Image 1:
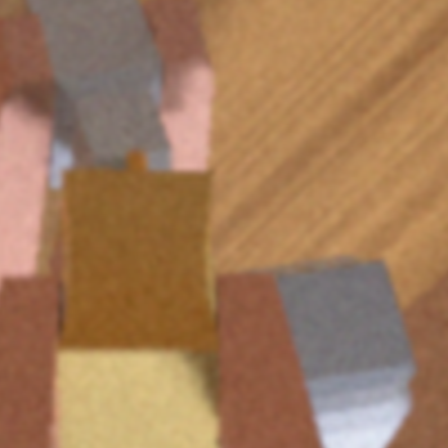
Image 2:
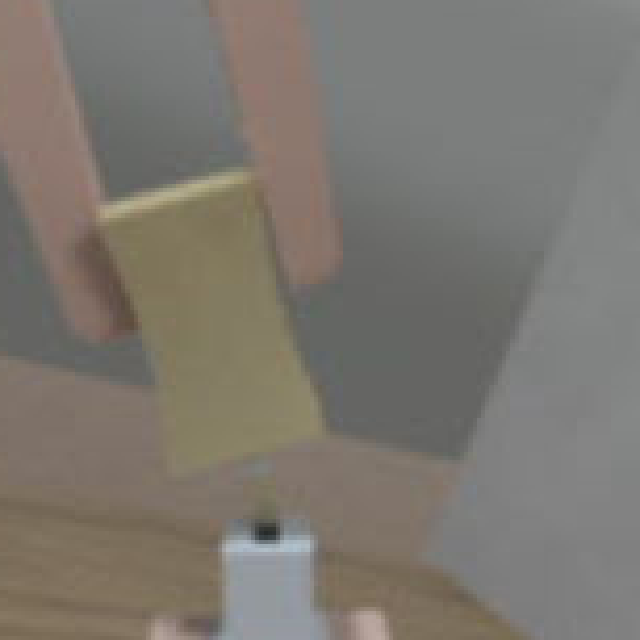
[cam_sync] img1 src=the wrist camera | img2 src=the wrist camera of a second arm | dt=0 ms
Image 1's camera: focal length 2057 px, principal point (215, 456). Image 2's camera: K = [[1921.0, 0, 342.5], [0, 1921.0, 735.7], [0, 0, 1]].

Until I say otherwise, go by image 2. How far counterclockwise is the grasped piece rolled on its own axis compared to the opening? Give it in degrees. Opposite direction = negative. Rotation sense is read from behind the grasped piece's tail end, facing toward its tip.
2
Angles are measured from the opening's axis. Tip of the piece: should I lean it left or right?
Left.
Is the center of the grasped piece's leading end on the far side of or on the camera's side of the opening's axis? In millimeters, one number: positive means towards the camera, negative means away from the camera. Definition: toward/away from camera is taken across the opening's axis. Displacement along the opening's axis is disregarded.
-4
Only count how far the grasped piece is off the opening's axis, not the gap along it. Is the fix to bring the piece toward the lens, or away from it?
Toward the lens, 4 mm.
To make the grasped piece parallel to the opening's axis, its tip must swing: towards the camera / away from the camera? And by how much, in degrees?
1 degree away
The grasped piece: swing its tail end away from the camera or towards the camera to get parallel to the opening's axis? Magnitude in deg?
1 degree towards
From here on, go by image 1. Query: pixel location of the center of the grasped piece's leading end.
(136, 171)
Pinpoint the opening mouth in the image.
(131, 198)
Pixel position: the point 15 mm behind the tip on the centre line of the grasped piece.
(137, 292)
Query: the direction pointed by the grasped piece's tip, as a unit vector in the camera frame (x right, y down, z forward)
[-0.03, -0.78, 0.62]
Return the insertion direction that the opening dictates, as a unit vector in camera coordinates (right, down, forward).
[-0.27, -0.77, 0.57]
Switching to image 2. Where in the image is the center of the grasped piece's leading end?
(268, 517)
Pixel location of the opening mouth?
(266, 533)
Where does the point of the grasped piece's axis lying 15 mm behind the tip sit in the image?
(221, 347)
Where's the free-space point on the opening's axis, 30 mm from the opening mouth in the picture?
(259, 163)
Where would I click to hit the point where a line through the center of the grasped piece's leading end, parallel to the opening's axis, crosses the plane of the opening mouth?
(268, 521)
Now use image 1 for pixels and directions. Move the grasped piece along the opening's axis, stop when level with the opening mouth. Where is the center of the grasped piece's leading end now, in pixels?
(135, 168)
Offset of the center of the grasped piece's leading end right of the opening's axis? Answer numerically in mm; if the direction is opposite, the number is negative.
1
